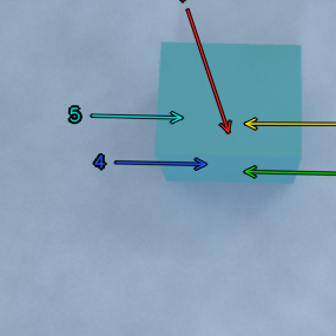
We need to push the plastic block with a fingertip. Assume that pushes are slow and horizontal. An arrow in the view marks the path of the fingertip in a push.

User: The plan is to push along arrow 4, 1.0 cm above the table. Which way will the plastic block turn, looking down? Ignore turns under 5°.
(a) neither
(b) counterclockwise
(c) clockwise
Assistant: b
